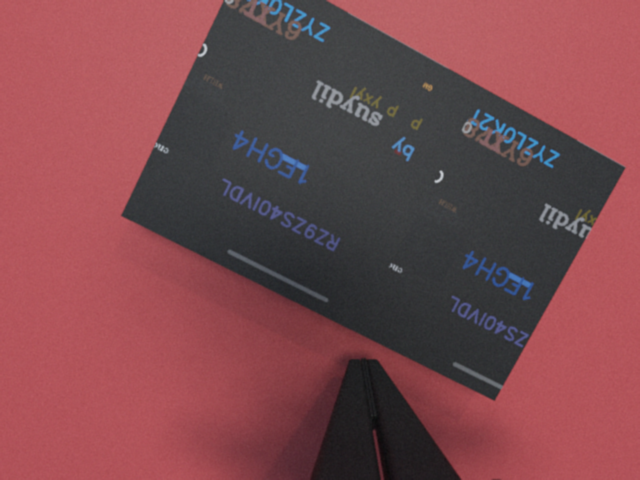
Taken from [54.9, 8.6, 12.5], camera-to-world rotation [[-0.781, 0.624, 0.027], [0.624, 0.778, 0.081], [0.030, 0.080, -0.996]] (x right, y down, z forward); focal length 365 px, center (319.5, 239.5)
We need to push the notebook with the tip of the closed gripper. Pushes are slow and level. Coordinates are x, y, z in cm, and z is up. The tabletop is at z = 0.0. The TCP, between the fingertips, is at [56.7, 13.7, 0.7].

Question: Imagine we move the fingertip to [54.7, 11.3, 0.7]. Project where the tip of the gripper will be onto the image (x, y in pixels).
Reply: [364, 271]

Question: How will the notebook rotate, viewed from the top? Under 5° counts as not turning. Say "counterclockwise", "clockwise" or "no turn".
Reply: no turn

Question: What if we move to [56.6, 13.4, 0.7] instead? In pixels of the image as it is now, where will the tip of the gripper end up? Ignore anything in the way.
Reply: [358, 355]
